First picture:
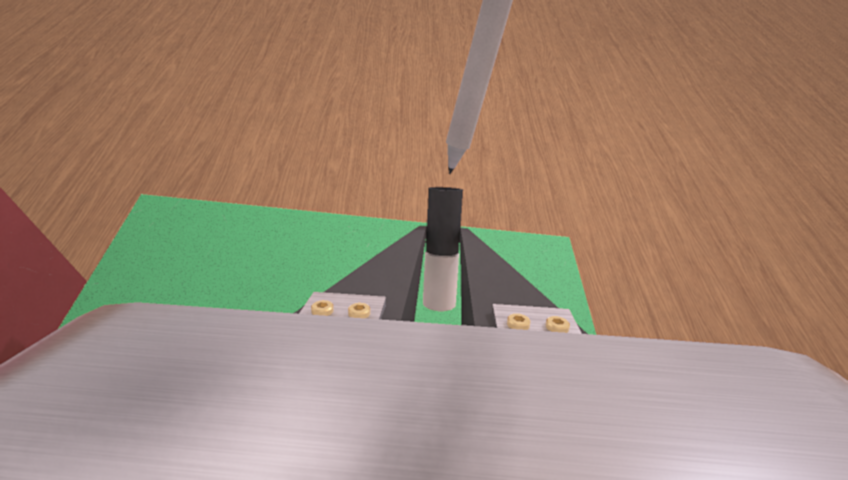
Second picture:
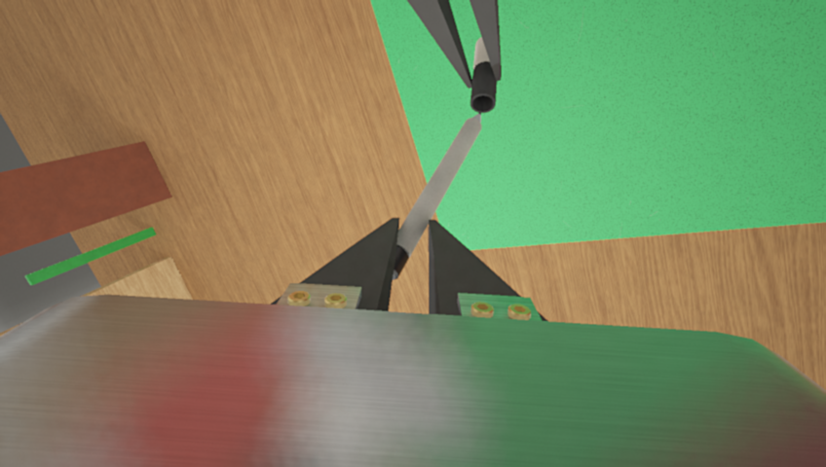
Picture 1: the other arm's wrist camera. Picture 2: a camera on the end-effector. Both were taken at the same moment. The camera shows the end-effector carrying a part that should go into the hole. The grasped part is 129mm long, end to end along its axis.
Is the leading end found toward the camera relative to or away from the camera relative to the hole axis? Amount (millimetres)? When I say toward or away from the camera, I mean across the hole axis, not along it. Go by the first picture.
1 mm away
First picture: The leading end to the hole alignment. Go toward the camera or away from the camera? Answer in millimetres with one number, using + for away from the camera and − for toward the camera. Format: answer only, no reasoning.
-1
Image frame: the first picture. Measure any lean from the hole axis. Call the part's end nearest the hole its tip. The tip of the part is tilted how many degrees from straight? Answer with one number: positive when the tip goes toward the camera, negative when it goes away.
-15°
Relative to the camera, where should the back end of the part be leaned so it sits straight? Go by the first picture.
Away from the camera
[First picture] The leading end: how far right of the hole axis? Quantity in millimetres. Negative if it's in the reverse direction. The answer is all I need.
1
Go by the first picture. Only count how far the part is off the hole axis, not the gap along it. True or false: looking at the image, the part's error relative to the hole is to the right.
True
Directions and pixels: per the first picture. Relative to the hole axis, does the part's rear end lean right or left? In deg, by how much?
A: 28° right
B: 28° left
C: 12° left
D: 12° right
D
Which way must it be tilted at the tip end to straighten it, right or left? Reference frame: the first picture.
right
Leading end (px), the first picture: (449, 174)
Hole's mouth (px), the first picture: (445, 188)
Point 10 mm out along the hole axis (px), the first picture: (447, 166)
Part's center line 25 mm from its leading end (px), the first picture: (464, 120)
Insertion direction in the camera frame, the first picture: [-0.04, 0.97, 0.22]
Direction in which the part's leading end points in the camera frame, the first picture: [-0.22, 0.86, 0.47]
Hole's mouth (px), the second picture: (482, 103)
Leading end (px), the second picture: (480, 113)
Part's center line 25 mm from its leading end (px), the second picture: (466, 136)
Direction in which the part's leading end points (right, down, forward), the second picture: [0.42, -0.71, 0.56]
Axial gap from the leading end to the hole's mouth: 7 mm
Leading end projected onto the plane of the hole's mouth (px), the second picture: (481, 105)
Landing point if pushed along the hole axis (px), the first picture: (448, 188)
